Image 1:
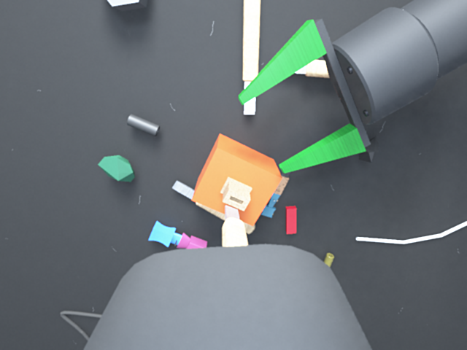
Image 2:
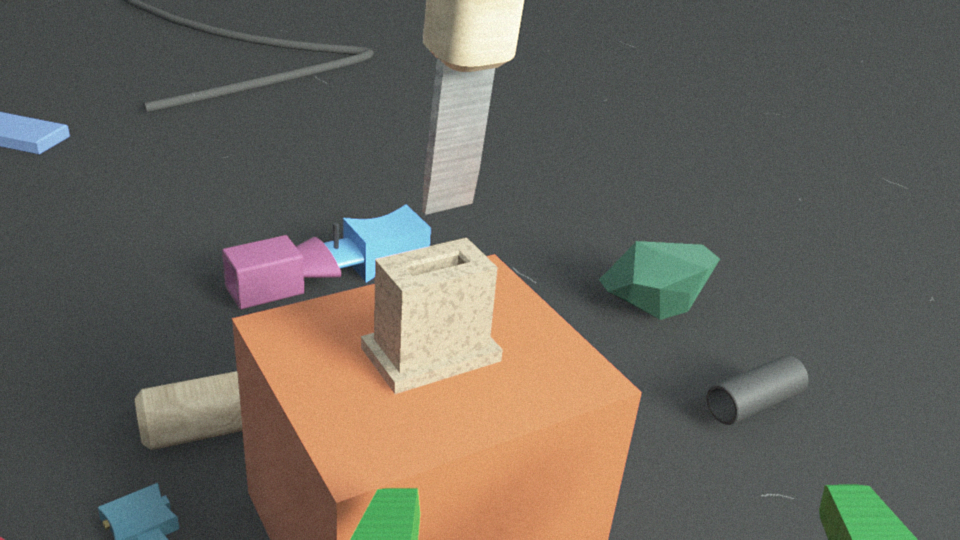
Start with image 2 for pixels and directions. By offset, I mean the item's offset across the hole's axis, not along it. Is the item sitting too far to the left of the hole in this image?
No

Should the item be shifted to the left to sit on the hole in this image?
Yes

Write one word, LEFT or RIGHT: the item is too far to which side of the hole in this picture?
RIGHT

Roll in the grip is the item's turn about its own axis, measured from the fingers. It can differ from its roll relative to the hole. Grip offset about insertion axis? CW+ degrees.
+28°

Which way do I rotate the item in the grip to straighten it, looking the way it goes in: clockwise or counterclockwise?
counterclockwise

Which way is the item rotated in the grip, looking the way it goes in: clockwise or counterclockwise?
clockwise

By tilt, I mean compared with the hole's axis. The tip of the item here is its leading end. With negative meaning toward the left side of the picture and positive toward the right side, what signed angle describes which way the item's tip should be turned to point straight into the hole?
+3°

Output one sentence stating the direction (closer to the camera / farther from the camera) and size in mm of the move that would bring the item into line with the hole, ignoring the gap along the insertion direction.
Move it 4 mm closer to the camera.

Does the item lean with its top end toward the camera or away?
toward

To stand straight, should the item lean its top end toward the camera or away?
away

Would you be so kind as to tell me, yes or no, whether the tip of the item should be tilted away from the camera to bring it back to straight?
No
